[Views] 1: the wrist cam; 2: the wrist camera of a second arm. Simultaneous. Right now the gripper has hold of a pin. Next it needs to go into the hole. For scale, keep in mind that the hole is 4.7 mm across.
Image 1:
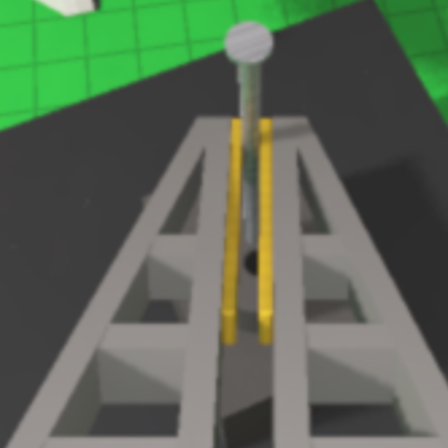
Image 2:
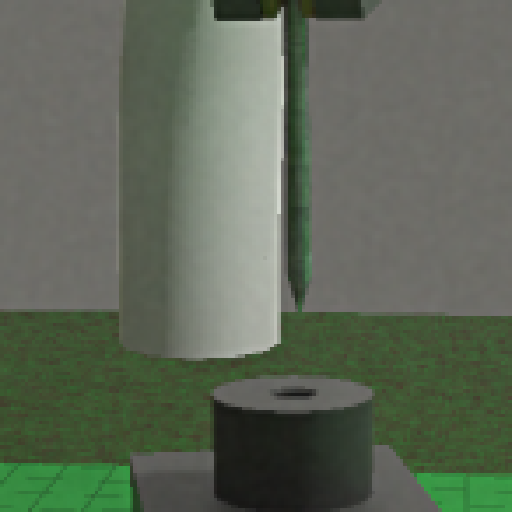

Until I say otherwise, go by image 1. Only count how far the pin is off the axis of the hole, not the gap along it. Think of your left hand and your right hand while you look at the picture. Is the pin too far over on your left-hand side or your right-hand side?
It's too far over on the left-hand side.
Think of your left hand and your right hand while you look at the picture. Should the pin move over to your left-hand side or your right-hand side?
It should move over to the right-hand side.
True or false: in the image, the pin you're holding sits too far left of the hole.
True
